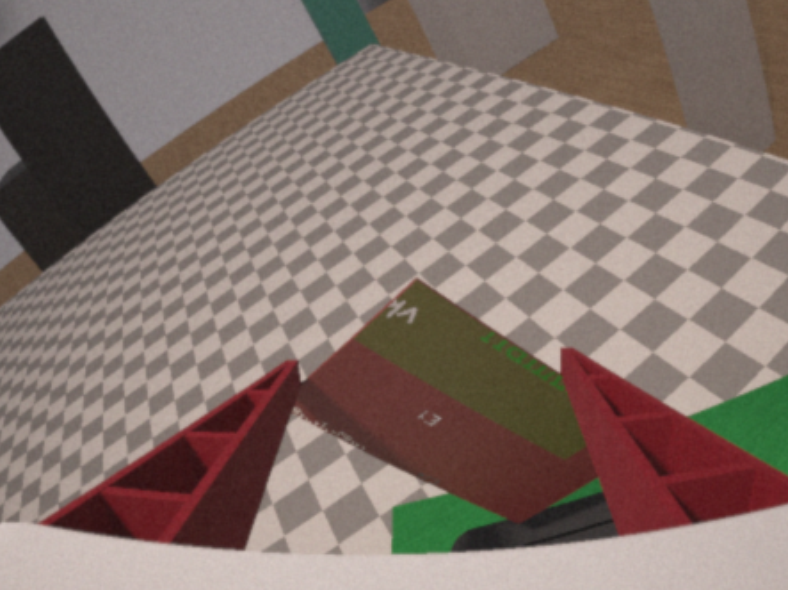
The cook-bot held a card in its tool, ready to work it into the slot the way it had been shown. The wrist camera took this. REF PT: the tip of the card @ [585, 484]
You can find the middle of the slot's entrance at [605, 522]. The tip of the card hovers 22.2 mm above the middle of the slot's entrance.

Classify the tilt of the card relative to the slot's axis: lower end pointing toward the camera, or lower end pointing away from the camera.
Toward

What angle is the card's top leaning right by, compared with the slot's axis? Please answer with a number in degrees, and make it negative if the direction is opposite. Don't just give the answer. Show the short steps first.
Lower end at [585, 484]
50 mm back along its center line: [457, 417]
If it were straight, that would be at [528, 387]
The difference has a component of 78.5 px left
At about 4.12 px/mm, that's 78.5 / 4.12 = 19.1 mm
Its top leans asin(19.1 / 50) = 22° that way, so its lower end points right
Answer: -22

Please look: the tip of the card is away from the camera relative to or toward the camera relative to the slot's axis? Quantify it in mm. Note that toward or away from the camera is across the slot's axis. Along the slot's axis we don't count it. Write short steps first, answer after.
Lower end at [585, 484], slot at [605, 522]
Gap along the axis ≈ 22.2 mm
Pushed straight in, it lands at [603, 515]
Its miss has a component of 7.1 px away from the camera
Scale that way ≈ 2.64 px/mm
Offset = 7.1 / 2.64 = 2.7 mm
Answer: Away, 2.7 mm

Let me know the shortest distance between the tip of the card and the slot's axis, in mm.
2.8 mm
